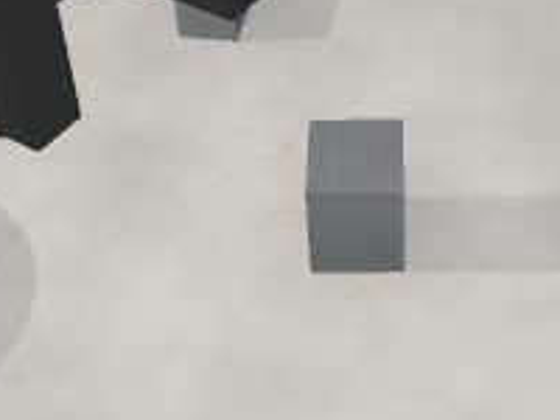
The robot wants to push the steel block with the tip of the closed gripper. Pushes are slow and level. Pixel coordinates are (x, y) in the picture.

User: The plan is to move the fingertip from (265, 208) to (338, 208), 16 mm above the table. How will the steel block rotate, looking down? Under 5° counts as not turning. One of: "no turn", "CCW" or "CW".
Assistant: no turn
